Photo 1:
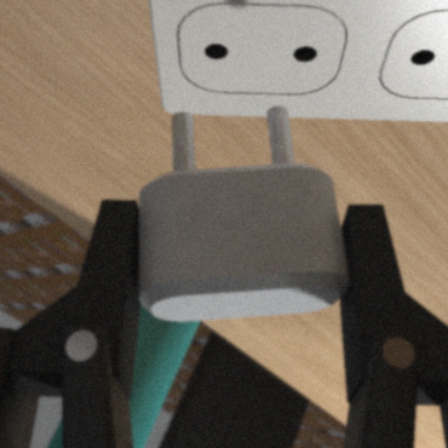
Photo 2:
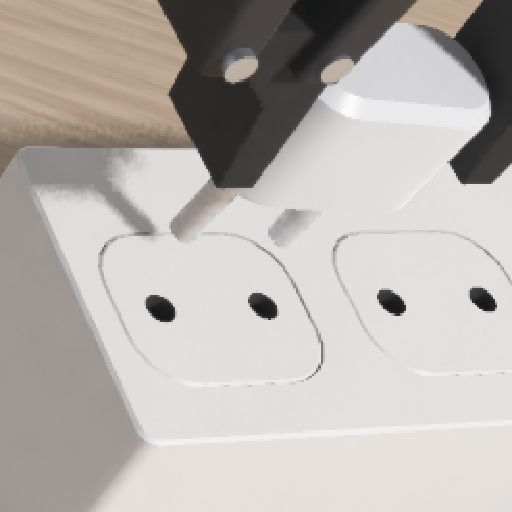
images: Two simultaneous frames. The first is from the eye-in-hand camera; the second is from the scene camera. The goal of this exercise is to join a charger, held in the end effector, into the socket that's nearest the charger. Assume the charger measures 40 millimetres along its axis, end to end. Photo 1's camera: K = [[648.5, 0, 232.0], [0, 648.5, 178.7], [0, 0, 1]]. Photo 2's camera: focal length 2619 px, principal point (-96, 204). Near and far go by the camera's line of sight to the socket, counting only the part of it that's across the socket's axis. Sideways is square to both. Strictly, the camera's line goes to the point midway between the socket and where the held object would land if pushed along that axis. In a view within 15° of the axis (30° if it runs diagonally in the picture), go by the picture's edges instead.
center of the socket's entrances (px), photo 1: (260, 52)
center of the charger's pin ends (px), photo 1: (229, 113)
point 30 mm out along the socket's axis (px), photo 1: (260, 173)
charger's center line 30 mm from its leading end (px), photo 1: (241, 252)
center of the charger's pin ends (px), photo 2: (230, 235)
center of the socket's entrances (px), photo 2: (212, 306)
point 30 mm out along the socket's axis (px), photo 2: (312, 178)
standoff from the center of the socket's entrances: 16.5 mm
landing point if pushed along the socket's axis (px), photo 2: (177, 305)
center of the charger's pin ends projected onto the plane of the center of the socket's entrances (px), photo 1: (231, 50)
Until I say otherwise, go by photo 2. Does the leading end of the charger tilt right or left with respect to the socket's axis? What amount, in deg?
left, 5 deg
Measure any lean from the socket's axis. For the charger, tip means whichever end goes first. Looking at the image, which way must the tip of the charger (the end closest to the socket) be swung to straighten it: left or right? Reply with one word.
right
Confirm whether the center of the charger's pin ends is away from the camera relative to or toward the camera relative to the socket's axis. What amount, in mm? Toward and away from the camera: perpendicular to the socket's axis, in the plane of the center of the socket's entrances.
toward, 4.6 mm
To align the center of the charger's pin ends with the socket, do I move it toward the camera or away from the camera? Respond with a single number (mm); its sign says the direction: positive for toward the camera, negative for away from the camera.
-4.6
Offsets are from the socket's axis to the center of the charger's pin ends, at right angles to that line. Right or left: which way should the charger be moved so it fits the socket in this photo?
right
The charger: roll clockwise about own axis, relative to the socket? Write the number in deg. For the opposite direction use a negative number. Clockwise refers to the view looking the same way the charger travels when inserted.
-1
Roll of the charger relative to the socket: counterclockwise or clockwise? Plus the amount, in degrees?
counterclockwise, 1 deg
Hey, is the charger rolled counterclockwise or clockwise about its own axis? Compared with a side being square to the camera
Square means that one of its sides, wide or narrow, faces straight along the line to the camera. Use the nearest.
clockwise
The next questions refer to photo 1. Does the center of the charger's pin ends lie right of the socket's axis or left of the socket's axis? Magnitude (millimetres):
left, 6.2 mm
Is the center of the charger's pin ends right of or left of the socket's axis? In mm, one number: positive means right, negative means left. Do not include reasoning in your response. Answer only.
-6.2
